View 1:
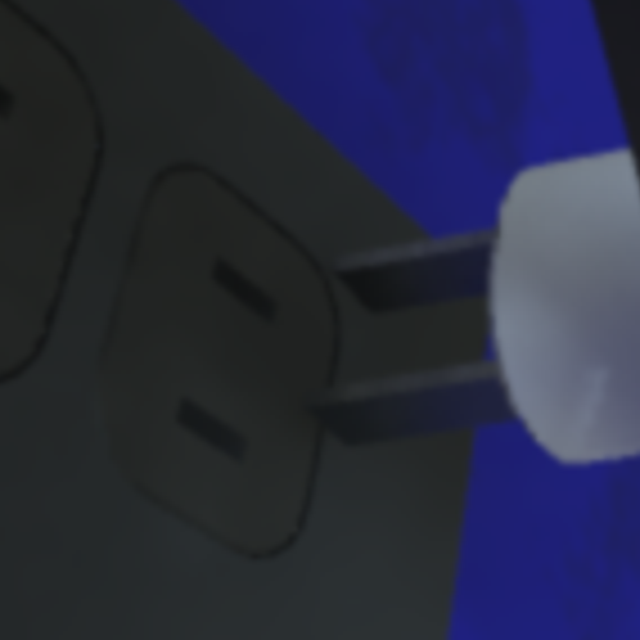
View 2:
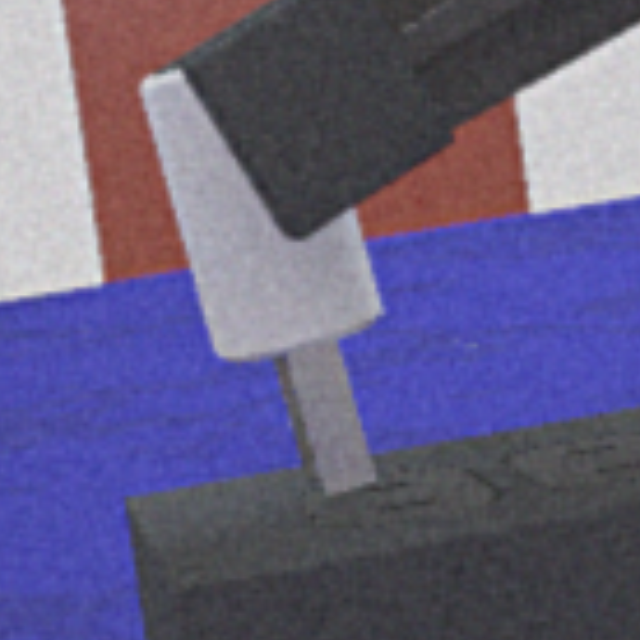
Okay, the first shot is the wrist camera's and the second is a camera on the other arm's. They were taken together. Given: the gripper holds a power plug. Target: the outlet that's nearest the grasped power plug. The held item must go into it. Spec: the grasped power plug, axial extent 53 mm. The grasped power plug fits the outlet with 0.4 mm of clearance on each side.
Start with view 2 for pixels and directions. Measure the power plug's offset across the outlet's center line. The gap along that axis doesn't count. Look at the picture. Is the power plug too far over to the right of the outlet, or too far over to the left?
left
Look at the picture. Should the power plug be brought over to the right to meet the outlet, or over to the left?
right
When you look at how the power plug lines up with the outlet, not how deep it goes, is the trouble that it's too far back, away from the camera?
No
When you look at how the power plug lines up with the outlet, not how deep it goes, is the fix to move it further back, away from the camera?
Yes
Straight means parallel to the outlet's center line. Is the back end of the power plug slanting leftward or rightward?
It slants leftward.
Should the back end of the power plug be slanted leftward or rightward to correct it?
It should be slanted rightward.
